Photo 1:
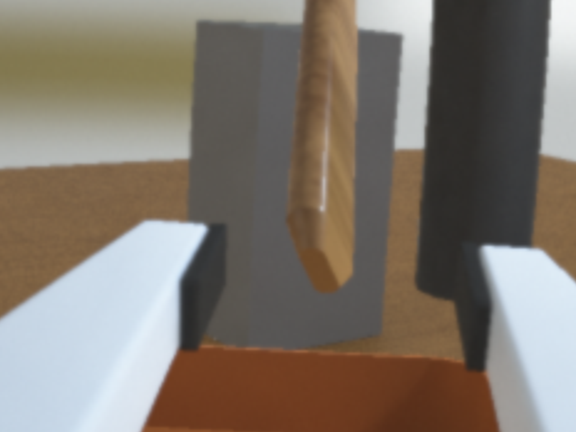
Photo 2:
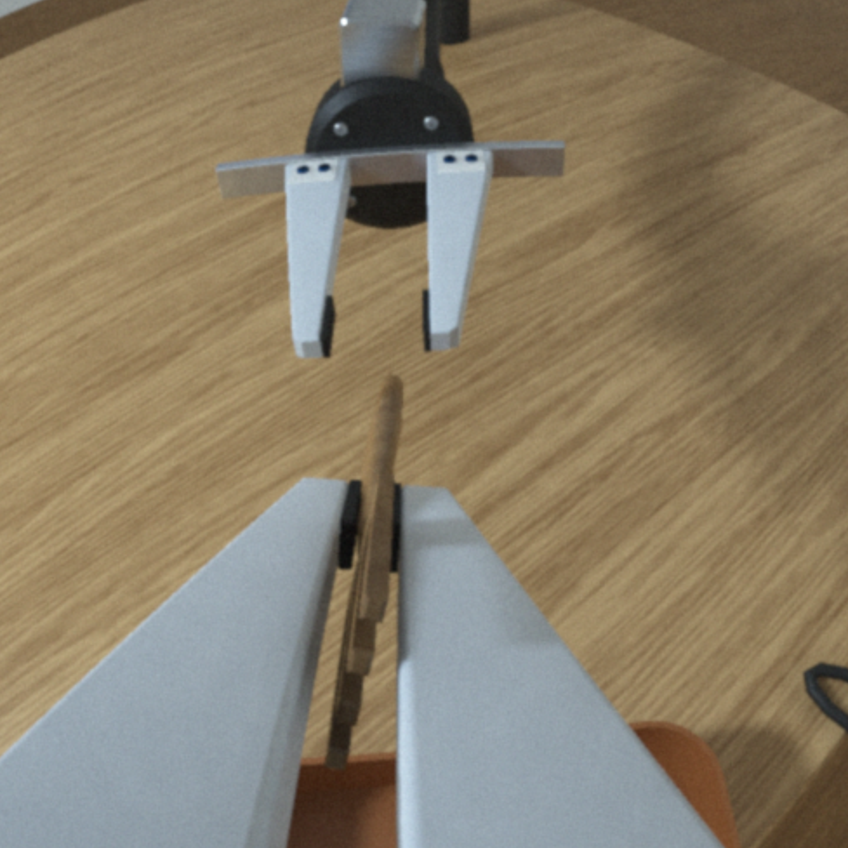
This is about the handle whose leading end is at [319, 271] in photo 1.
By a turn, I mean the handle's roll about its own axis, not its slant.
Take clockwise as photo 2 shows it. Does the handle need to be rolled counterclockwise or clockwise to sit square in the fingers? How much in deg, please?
9.9° counterclockwise

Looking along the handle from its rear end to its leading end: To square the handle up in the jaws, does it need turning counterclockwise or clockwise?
Counterclockwise

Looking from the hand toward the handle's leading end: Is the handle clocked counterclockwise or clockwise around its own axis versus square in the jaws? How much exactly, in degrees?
9.9° clockwise

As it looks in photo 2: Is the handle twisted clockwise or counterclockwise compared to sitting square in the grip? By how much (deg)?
9.9° clockwise
